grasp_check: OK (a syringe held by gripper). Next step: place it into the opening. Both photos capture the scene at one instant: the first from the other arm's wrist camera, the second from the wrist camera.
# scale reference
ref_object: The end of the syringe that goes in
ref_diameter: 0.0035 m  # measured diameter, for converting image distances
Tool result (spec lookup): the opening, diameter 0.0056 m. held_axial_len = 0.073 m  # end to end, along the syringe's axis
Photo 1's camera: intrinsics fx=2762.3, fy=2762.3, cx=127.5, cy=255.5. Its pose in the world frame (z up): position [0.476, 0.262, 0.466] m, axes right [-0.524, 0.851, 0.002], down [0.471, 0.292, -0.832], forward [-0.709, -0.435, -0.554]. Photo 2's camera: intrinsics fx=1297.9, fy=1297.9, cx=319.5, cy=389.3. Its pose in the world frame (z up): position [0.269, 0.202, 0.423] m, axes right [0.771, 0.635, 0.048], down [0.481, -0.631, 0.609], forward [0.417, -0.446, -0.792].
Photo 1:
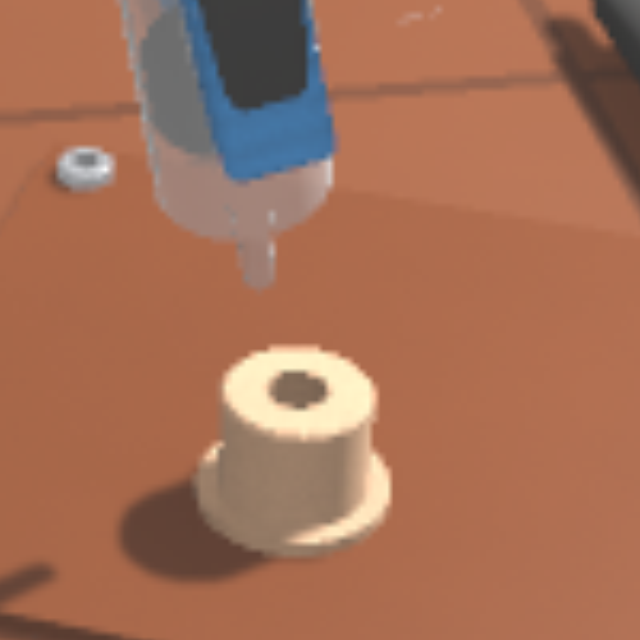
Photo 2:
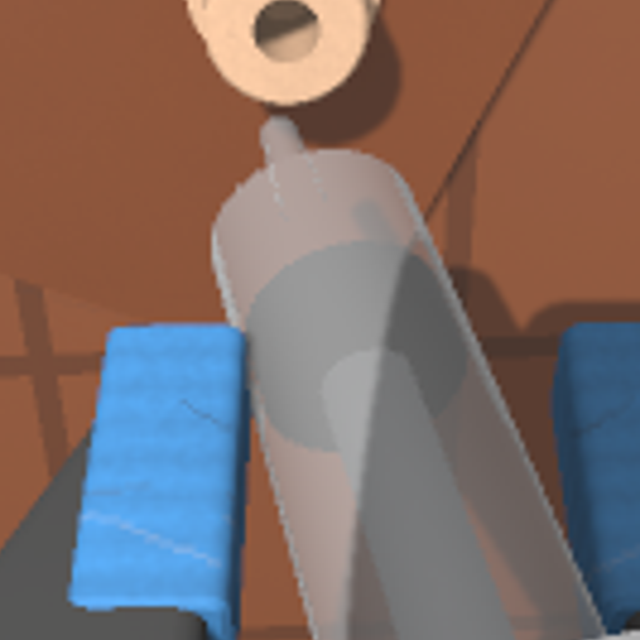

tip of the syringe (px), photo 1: [260, 278]
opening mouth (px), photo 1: [297, 389]
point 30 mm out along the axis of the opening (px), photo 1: [310, 100]
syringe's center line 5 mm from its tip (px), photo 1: [254, 238]
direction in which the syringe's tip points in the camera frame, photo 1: [0.14, 0.69, 0.71]
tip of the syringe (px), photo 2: [278, 132]
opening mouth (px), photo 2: [286, 30]
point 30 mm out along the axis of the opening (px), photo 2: [299, 210]
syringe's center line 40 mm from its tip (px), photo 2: [421, 540]
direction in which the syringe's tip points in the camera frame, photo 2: [-0.23, -0.72, 0.65]
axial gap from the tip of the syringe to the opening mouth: 11.7 mm
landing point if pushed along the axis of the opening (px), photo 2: [275, 70]
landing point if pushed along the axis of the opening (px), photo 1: [256, 385]
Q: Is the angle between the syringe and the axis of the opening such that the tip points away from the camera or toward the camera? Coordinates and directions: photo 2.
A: toward
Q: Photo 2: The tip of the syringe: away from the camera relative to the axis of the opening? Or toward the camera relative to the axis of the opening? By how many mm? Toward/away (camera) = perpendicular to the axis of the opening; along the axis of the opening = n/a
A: away, 3.5 mm
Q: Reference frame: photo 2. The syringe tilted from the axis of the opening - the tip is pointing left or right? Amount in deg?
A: left, 10°
